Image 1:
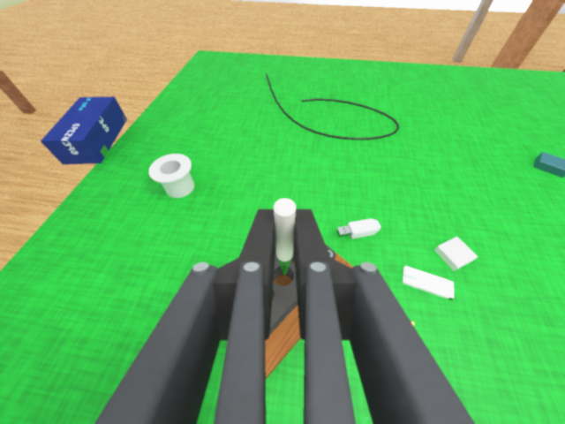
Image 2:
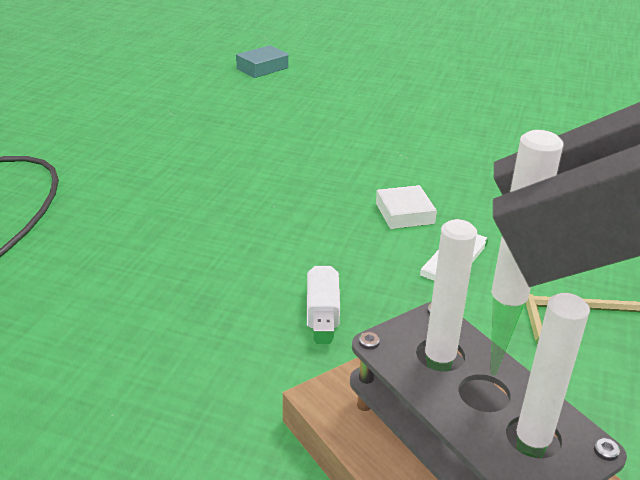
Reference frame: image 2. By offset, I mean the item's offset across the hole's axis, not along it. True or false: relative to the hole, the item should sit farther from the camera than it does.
False

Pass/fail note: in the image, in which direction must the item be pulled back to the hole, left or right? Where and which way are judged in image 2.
Left
